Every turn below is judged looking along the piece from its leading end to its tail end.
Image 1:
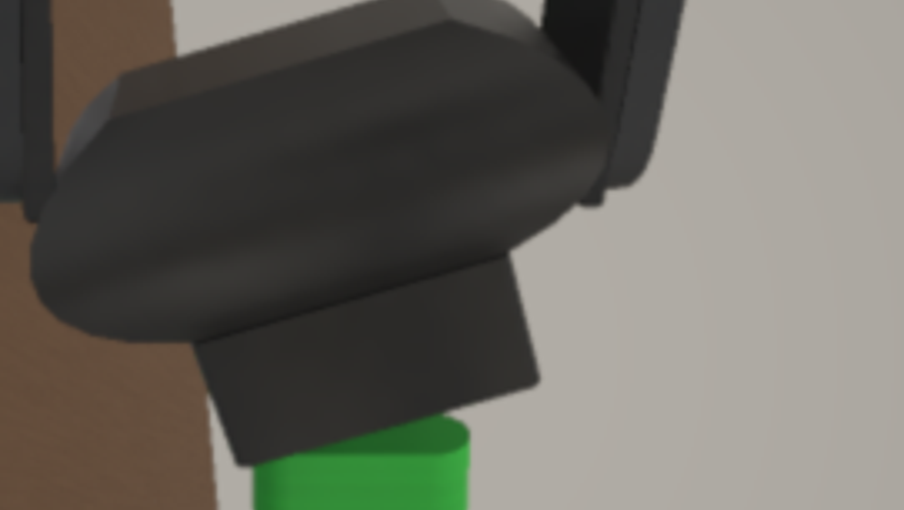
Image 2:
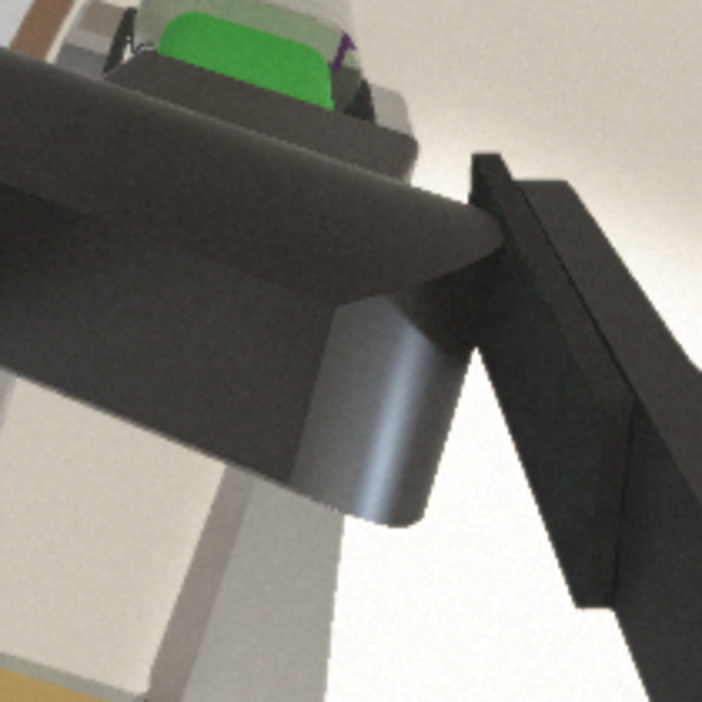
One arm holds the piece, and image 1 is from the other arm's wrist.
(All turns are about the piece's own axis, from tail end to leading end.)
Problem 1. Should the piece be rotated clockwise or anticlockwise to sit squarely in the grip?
Clockwise

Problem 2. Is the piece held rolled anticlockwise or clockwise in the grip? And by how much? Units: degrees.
Anticlockwise, 13°
